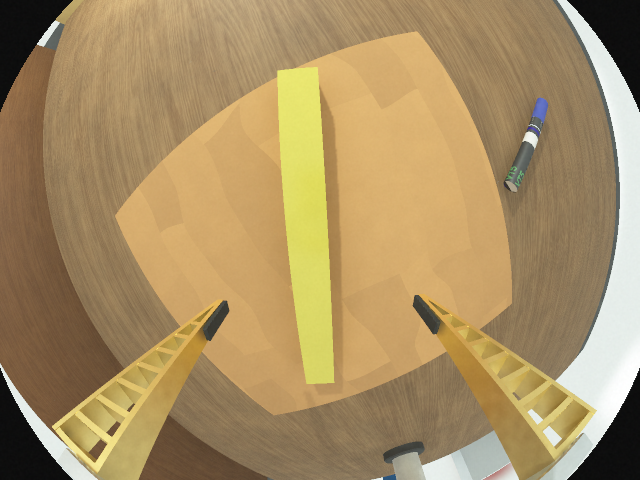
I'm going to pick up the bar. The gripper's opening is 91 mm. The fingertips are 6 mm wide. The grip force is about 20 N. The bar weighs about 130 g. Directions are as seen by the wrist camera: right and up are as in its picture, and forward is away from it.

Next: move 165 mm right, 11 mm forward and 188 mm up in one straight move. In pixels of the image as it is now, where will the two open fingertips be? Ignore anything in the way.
(460, 58) and (523, 88)

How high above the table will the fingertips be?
13 mm

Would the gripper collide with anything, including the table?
No.
